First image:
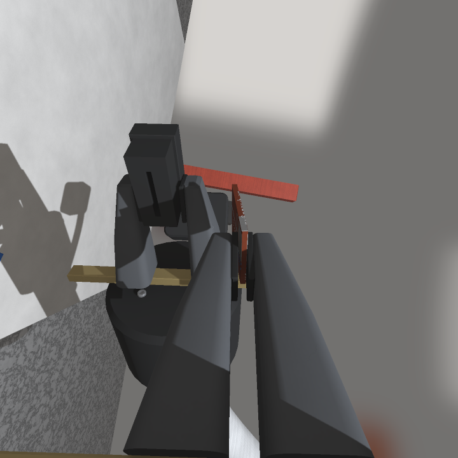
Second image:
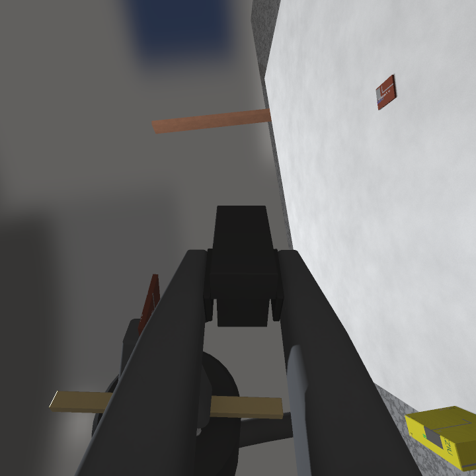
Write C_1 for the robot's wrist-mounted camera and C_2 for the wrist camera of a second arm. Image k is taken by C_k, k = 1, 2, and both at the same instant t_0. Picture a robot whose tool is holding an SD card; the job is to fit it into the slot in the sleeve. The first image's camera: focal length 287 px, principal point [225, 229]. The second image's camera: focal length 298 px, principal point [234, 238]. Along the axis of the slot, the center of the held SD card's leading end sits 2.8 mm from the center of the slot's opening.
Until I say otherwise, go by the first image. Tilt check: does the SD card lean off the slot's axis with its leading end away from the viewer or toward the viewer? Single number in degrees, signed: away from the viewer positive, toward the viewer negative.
12

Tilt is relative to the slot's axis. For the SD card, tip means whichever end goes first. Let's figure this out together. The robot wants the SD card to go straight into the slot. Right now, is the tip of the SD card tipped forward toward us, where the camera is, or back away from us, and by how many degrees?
Back away from us, 12 degrees.

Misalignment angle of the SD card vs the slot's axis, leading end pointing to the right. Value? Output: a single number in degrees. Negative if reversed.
-5

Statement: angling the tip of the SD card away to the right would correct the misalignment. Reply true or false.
true
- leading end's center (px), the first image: [234, 209]
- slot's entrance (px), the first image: [153, 195]
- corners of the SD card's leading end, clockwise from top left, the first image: [231, 184], [236, 183], [236, 231], [231, 232]
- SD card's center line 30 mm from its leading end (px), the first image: [243, 255]
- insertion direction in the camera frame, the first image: [0.05, -0.72, 0.69]
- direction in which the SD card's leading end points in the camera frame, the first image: [-0.08, -0.58, 0.81]
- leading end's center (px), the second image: [148, 298]
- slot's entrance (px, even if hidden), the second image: [241, 286]
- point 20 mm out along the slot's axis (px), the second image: [240, 322]
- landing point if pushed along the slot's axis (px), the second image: [147, 293]
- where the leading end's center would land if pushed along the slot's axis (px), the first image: [234, 205]

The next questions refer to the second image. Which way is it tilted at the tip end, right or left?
right

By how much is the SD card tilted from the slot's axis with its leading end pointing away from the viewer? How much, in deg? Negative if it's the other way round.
-12

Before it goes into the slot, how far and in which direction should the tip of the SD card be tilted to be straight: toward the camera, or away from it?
12° away from the camera
